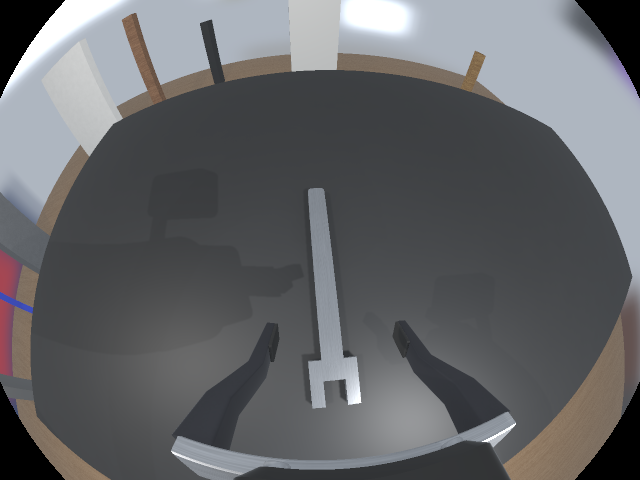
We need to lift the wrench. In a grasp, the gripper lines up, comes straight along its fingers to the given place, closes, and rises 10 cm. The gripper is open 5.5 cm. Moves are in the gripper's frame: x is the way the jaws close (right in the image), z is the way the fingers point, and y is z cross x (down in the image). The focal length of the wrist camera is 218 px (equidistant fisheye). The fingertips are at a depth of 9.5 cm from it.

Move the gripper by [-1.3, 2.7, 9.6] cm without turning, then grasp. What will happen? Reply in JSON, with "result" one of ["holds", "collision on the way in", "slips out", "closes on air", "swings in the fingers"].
{"result": "holds"}
